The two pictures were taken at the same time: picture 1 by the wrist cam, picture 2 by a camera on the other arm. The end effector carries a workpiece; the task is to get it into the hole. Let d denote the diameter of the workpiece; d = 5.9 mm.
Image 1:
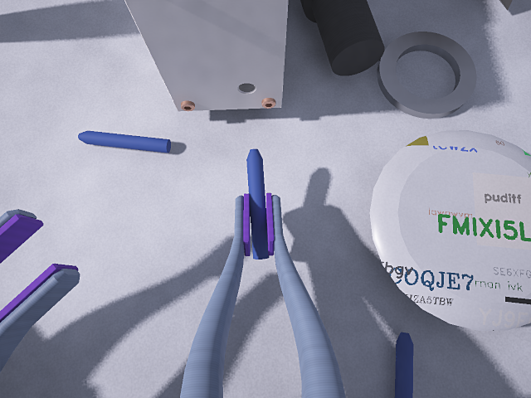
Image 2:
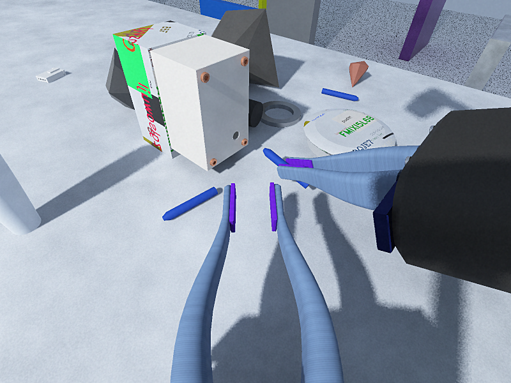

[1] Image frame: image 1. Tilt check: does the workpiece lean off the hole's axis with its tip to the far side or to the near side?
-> near side

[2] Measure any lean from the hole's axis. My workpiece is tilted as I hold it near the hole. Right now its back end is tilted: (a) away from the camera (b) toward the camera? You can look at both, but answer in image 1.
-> a

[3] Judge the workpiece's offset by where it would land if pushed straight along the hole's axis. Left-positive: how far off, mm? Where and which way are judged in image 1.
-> -2.1 mm

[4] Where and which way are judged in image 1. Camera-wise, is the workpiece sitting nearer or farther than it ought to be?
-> farther

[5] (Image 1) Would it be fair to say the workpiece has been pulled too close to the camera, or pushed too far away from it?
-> pushed

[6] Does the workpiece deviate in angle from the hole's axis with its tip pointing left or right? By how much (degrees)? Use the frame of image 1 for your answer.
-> 3° left

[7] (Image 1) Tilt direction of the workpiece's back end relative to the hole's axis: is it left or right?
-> right

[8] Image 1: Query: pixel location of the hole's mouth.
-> (246, 88)

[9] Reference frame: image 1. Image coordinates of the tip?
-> (253, 149)

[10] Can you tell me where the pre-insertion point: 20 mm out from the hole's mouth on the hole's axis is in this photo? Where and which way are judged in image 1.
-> (247, 136)

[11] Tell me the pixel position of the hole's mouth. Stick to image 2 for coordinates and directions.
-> (236, 135)

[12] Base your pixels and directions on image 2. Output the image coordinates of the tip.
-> (264, 149)

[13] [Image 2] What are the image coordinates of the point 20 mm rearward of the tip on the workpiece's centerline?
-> (285, 167)

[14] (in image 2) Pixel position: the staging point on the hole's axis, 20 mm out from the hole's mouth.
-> (257, 146)

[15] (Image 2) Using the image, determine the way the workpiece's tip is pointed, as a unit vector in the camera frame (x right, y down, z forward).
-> [-0.74, -0.64, 0.21]

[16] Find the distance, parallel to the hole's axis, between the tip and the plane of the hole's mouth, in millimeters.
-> 24.5 mm

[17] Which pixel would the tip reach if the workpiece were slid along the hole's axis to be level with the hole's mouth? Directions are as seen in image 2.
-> (238, 135)

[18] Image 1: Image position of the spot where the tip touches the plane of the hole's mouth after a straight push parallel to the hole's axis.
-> (252, 90)
